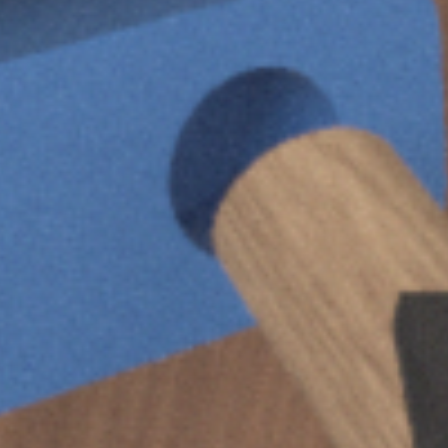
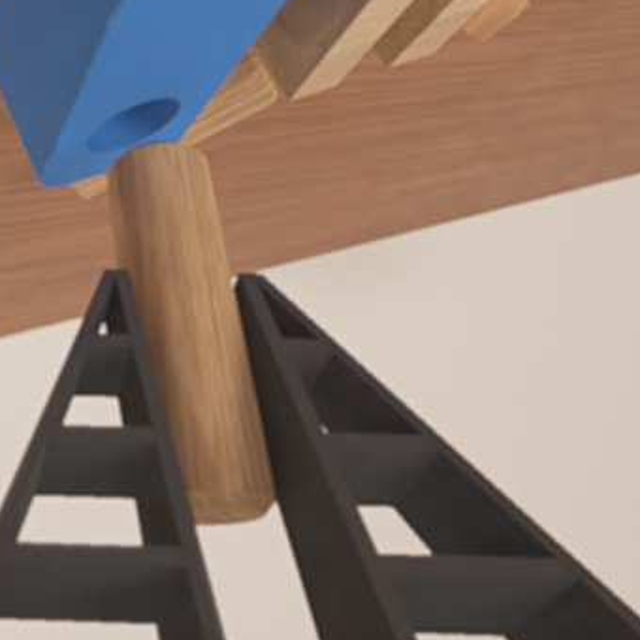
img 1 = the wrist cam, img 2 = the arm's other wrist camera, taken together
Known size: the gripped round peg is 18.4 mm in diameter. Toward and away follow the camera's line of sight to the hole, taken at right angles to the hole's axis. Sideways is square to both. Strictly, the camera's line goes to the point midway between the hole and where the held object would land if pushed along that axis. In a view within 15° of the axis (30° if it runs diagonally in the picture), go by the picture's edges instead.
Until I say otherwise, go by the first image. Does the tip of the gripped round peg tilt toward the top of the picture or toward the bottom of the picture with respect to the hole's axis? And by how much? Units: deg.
21.8° up
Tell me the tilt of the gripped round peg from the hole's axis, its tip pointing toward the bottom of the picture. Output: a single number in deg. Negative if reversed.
-21.8
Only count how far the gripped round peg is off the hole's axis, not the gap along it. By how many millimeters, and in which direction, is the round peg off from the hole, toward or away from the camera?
1.1 mm toward the camera
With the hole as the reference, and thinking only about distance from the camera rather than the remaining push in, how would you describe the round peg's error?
Closer to the camera than the target
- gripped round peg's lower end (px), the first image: [299, 197]
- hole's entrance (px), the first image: [257, 166]
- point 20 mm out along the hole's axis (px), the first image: [387, 227]
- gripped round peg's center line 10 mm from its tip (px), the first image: [350, 269]
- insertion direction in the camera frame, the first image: [-0.38, -0.27, 0.89]
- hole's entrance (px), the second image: [132, 126]
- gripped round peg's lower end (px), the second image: [155, 163]
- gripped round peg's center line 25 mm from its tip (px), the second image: [174, 283]
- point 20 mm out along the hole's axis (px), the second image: [178, 217]
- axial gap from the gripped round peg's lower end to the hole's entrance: 9.2 mm
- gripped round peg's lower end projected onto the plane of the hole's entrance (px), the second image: [134, 122]
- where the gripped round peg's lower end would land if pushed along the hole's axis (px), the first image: [244, 170]
